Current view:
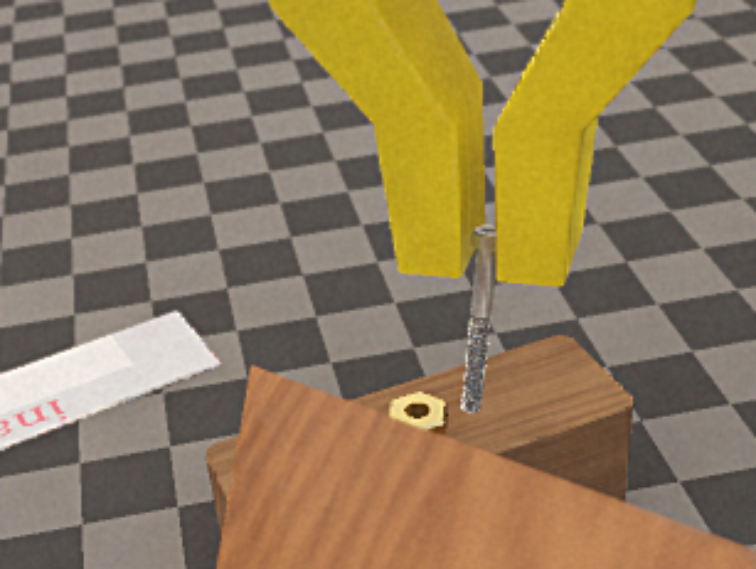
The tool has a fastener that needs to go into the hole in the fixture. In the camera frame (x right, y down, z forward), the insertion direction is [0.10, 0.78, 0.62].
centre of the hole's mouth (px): (417, 410)
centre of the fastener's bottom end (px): (470, 408)
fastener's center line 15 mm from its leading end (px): (481, 312)
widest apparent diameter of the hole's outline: 26 px
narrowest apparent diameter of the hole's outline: 16 px
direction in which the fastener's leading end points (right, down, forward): [-0.03, 0.90, 0.44]
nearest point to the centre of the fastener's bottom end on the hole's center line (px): (416, 398)
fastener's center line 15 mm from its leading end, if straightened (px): (469, 323)
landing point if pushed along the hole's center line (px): (471, 420)

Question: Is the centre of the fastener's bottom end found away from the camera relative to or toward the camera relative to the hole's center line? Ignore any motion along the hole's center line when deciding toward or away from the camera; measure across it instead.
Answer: toward

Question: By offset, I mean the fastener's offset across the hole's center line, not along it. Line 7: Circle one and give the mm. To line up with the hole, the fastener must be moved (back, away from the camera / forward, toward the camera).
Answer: Back, away from the camera, 2.7 mm

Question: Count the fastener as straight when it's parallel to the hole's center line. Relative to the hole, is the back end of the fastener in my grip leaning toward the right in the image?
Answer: Yes

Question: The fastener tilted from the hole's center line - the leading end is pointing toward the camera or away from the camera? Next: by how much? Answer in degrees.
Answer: 12.9 deg toward

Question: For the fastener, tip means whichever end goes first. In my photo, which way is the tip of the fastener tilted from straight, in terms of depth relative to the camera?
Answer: Toward the camera
